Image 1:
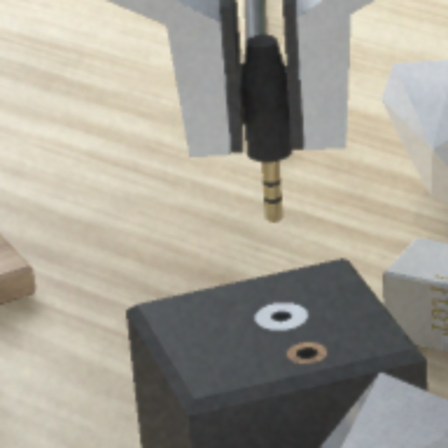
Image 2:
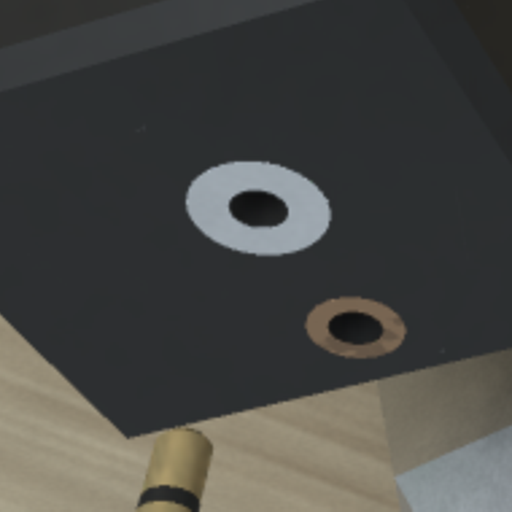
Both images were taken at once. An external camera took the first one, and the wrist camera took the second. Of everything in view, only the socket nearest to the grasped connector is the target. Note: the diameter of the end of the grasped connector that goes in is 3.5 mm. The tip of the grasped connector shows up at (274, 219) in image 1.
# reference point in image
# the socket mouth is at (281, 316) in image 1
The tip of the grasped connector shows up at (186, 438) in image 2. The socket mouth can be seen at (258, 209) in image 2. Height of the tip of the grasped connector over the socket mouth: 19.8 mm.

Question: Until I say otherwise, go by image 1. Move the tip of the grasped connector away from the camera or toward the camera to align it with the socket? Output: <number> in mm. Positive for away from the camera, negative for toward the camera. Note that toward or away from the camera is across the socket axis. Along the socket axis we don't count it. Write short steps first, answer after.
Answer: Image 1: leading end at (274, 219), socket at (281, 316)
Image 2: leading end at (186, 438), socket at (258, 209)
Let g be the gap along the axis, d the offset away from image 1's camera, and s the offset to the right in image 1
s ≈ 0.0 mm
In image 1 it looks 18.2 mm out along the axis: 0.86 g + 0.5 d = 18.2
In image 2 it looks 14.2 mm out along the axis: 0.78 g - 0.58 d - 0.23 s = 14.2
Solving: g = 19.9 mm, d = 2.2 mm
=> -2.2
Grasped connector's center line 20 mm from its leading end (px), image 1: (267, 122)
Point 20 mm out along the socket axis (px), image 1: (274, 224)
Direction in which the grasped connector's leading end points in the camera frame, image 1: [0.06, 0.83, 0.55]
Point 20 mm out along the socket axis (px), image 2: (195, 462)
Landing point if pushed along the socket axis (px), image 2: (251, 188)
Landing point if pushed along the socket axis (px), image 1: (280, 310)
